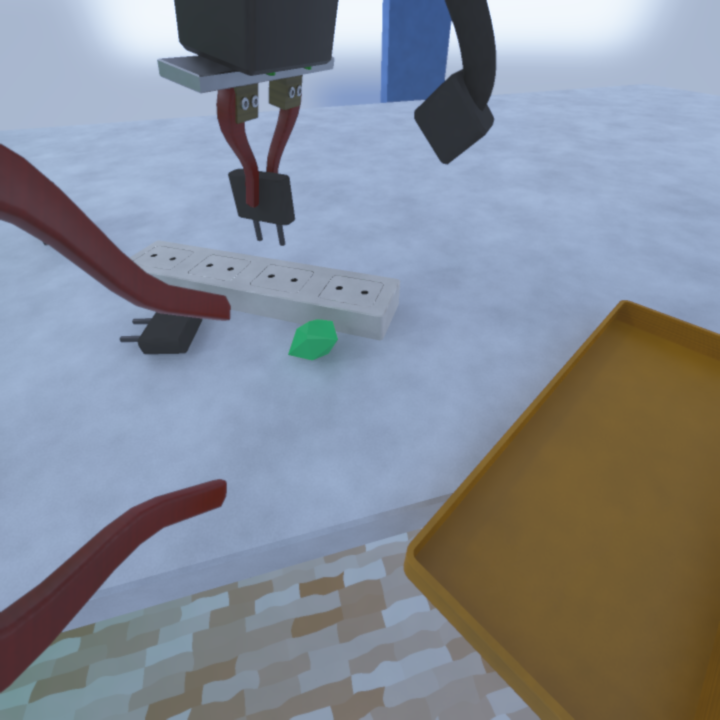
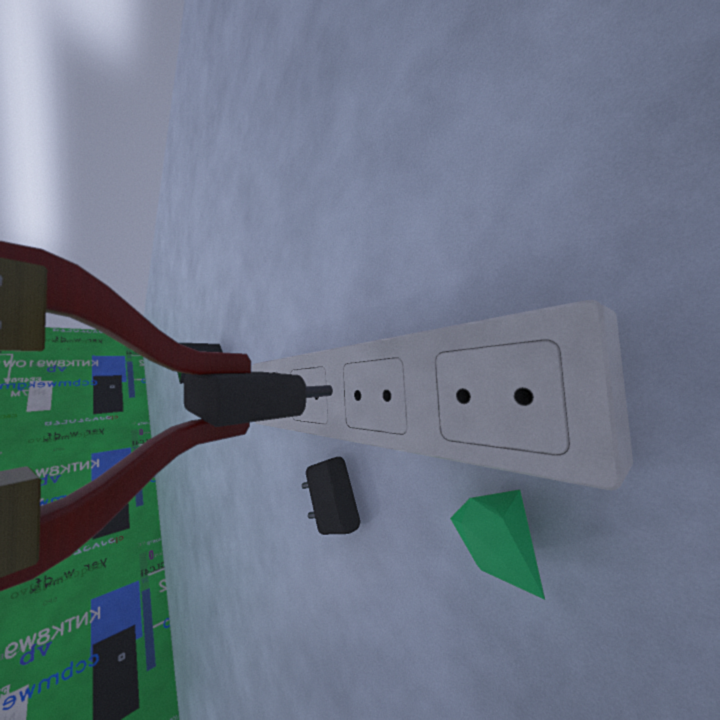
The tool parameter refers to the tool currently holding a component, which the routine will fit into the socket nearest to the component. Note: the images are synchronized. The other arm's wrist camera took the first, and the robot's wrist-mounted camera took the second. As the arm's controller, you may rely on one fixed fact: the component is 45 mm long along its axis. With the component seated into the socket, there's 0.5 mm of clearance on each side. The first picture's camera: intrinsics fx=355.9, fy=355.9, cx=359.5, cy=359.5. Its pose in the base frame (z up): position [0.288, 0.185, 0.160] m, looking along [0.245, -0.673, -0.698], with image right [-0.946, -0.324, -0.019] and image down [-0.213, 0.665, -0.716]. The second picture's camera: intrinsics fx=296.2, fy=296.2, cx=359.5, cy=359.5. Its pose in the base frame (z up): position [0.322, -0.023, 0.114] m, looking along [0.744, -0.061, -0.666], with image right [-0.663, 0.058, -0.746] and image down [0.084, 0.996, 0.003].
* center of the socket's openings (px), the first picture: (282, 278)
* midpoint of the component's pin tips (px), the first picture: (271, 242)
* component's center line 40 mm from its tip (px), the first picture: (259, 182)
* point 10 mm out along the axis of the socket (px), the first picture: (280, 265)
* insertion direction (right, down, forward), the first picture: [0.02, 0.72, 0.70]
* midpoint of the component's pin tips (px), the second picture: (316, 388)
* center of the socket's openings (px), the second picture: (371, 395)
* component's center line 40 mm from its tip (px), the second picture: (213, 395)
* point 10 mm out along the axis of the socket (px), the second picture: (354, 397)
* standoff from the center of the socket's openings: 24.5 mm
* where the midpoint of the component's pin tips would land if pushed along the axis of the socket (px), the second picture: (360, 385)
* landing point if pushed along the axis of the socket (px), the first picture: (277, 273)
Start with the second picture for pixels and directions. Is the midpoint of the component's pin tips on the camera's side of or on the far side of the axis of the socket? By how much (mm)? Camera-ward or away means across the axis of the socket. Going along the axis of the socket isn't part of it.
far side, 6.5 mm
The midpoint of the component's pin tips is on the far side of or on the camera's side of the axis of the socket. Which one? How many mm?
far side, 6.5 mm
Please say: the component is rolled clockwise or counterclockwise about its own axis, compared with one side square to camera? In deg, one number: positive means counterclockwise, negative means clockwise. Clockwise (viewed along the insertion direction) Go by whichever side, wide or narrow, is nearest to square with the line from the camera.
-6.7
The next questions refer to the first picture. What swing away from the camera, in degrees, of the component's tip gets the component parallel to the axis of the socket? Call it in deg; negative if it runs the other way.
0.3
